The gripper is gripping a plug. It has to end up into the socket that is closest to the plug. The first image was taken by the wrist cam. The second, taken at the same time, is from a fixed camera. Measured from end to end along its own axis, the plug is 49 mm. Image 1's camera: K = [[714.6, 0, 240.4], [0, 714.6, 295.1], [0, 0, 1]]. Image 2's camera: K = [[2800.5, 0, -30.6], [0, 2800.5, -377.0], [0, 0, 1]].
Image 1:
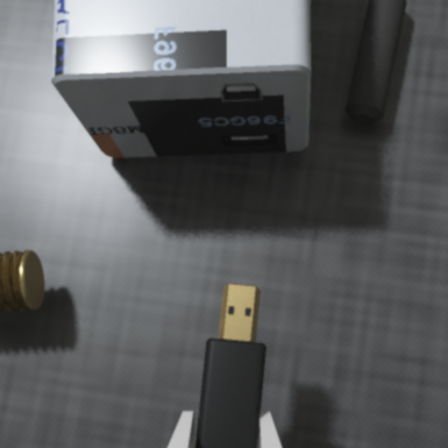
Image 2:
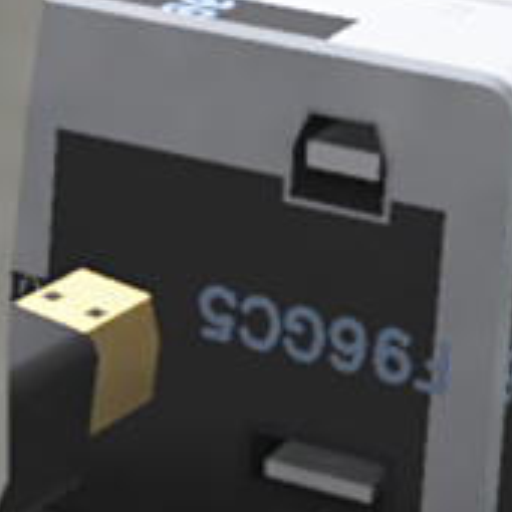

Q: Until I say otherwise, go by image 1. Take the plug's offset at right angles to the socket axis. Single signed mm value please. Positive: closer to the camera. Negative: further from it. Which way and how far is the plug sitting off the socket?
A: -0.6
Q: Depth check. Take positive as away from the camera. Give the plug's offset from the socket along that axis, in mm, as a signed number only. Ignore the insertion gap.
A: +0.6
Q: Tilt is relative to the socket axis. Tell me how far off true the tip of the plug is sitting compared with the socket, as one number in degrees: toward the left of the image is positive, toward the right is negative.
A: -6°
